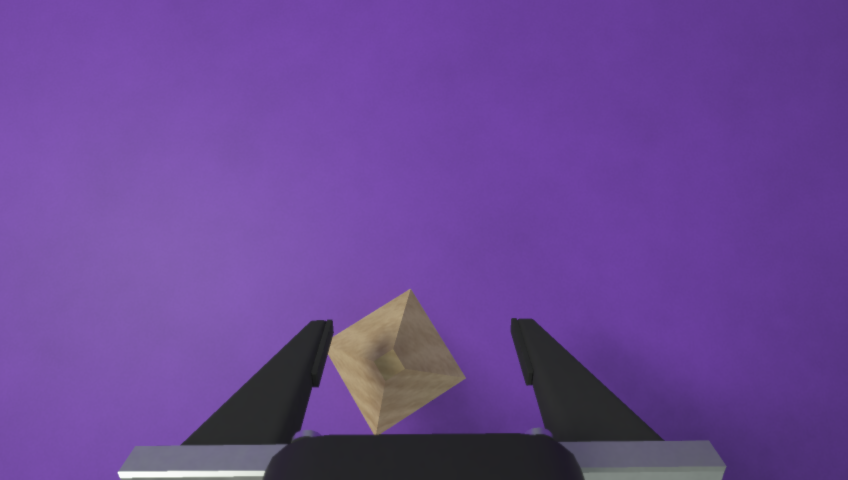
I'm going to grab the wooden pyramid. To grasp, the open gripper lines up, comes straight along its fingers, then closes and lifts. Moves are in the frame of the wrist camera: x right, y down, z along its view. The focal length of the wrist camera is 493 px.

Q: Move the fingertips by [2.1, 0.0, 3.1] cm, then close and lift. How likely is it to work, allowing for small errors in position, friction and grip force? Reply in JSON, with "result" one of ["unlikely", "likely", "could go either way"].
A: {"result": "unlikely"}

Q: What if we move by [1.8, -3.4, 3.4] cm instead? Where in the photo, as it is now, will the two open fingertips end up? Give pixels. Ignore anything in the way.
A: [411, 199] and [550, 198]

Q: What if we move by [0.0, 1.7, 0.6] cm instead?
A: [337, 387] and [506, 385]

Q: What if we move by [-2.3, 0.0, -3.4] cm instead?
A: [173, 358] and [417, 355]
